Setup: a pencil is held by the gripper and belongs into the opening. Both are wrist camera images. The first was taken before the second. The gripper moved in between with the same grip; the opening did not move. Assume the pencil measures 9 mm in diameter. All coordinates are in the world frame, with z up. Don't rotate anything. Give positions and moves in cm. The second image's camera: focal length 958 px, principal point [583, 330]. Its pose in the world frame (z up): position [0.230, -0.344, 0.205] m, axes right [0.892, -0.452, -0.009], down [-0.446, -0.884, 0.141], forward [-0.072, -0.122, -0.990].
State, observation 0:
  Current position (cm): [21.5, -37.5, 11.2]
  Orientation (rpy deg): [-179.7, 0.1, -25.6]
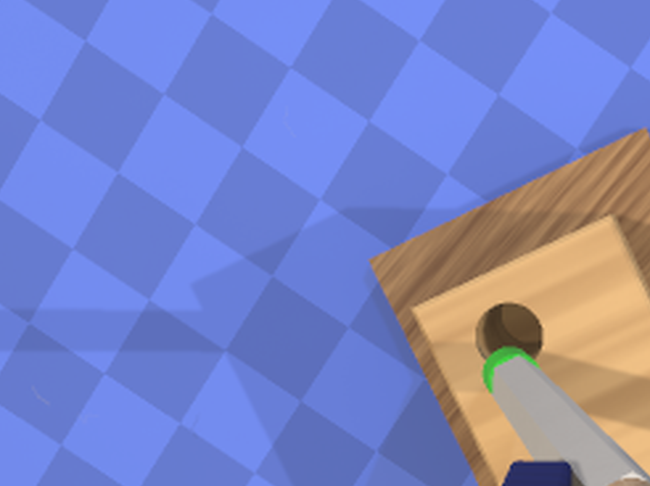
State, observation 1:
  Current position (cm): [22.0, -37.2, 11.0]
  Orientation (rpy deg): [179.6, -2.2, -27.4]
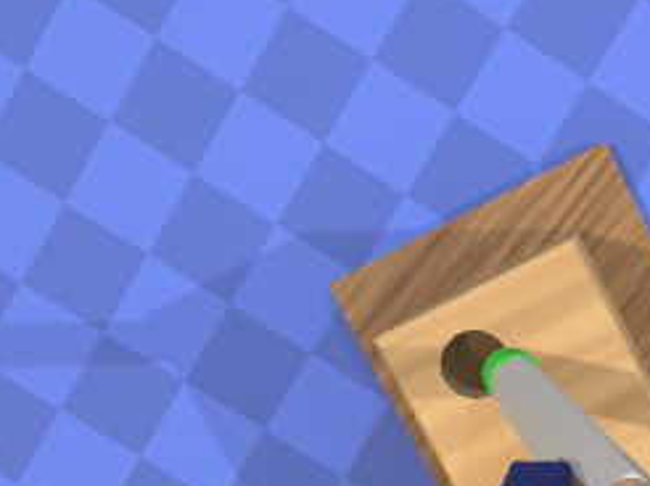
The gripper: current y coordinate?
-37.2 cm

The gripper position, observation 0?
[21.5, -37.5, 11.2]
